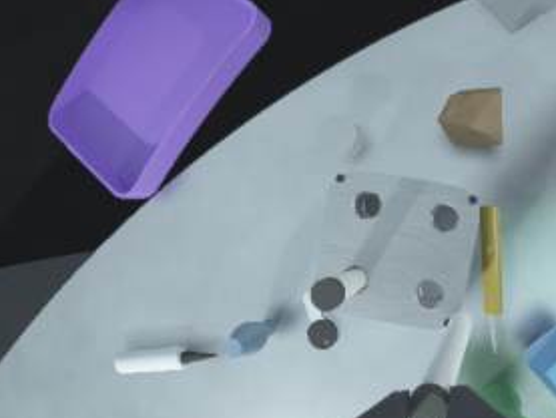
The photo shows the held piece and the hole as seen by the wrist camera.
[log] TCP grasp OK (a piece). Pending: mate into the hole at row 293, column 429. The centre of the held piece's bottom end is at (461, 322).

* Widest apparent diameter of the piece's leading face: 21 px
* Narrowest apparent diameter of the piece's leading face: 19 px
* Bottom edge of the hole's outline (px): (429, 306)
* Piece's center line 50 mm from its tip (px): (448, 356)
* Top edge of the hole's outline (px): (429, 280)
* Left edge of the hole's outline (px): (416, 293)
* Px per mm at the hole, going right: 1.9
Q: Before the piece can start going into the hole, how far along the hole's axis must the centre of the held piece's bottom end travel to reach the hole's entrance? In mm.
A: Hard to tell when looking along the axis: about 0 to 25 mm. A look from the side would settle it.
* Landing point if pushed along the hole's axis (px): (461, 318)
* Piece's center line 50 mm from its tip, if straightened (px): (460, 345)
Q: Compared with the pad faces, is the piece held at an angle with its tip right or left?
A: Right
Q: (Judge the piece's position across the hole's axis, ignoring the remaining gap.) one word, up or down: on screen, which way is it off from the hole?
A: down
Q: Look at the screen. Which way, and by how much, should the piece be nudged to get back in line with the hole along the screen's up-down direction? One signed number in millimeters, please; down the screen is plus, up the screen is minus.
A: -13.5 mm
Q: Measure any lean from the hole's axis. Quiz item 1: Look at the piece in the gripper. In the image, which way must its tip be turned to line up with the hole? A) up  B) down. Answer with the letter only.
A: B
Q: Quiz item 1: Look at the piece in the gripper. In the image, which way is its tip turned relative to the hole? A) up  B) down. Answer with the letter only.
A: A
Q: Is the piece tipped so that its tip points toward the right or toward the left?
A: Its tip points toward the right.
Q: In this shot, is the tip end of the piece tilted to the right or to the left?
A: It's tilted to the right.
